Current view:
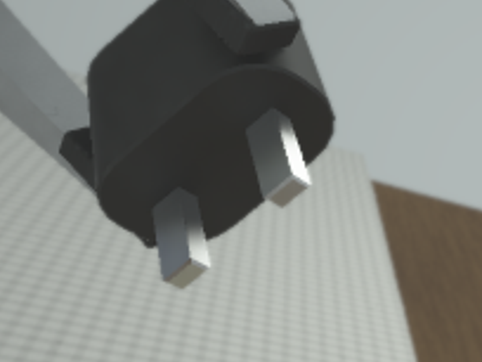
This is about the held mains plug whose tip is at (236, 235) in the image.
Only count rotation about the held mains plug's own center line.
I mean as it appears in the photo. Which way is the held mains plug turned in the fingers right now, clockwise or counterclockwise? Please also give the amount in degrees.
25° clockwise

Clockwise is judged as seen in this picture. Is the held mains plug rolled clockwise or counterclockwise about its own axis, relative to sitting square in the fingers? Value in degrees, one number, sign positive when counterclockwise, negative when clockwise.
-25

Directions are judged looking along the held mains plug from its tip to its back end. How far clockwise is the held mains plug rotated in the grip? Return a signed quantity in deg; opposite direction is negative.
25
